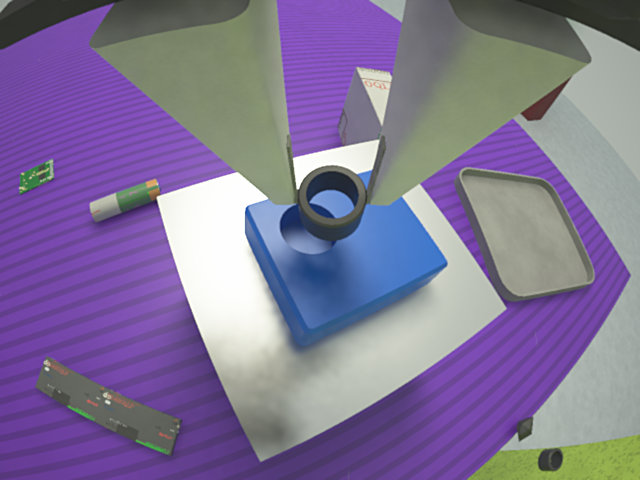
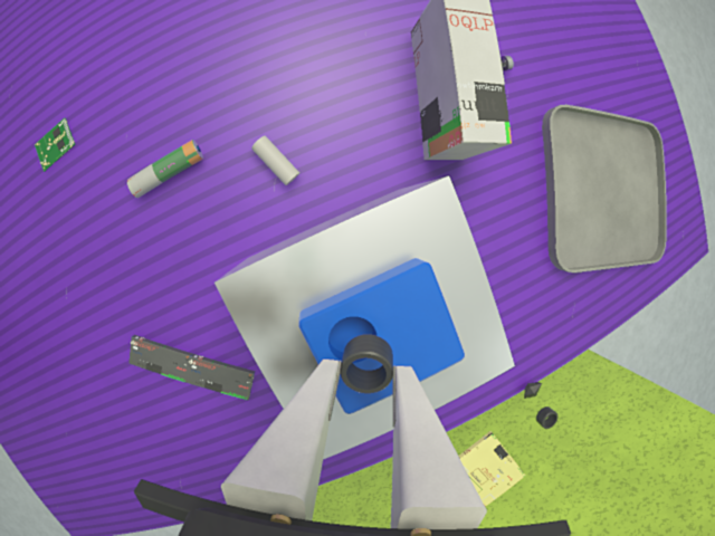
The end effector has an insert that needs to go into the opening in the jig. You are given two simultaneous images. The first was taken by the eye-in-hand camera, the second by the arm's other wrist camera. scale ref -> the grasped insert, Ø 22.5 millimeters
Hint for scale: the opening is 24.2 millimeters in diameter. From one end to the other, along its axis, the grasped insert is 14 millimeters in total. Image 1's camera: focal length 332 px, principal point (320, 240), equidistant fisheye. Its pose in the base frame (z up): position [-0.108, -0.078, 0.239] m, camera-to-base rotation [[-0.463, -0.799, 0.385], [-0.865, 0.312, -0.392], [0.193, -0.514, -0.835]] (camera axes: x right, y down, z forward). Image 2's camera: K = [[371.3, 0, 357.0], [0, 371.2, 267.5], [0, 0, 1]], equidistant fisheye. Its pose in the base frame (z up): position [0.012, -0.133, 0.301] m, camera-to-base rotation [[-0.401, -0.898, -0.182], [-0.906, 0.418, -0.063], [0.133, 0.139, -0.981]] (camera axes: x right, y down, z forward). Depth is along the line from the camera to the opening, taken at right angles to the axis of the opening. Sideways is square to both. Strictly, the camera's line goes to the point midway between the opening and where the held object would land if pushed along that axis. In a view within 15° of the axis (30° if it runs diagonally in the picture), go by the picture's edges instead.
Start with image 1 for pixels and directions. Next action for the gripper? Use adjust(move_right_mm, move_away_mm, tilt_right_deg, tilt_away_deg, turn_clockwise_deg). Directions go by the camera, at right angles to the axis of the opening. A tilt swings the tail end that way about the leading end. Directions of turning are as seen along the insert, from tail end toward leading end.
adjust(-5.6, 0.7, 7, 16, 0)
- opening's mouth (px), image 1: (309, 227)
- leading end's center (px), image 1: (331, 211)
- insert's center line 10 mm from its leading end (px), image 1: (332, 199)
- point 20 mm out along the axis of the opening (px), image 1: (319, 195)
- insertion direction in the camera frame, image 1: [-0.19, 0.51, 0.84]
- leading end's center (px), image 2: (368, 355)
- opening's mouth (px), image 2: (353, 340)
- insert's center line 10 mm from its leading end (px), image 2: (367, 368)
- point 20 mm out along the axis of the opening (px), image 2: (358, 355)
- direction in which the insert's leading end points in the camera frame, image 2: [0.08, -0.35, 0.93]
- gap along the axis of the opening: 14.6 mm
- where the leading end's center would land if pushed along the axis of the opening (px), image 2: (363, 344)
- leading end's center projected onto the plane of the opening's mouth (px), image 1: (322, 233)
